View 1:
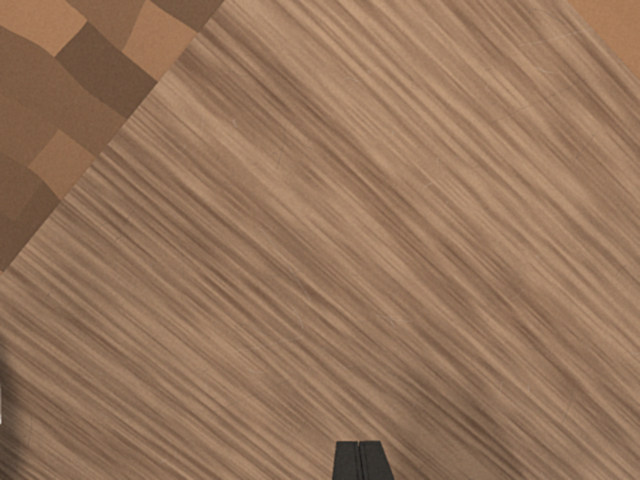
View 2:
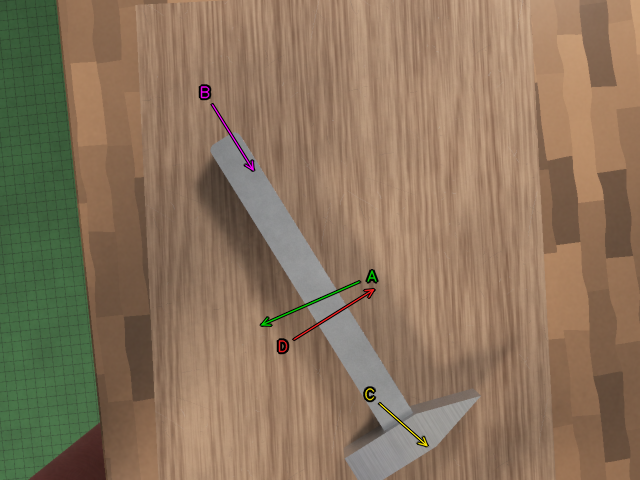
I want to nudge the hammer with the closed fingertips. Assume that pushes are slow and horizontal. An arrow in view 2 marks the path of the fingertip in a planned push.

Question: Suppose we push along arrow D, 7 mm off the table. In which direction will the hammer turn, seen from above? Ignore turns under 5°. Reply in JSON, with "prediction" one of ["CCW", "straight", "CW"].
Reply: {"prediction": "CW"}
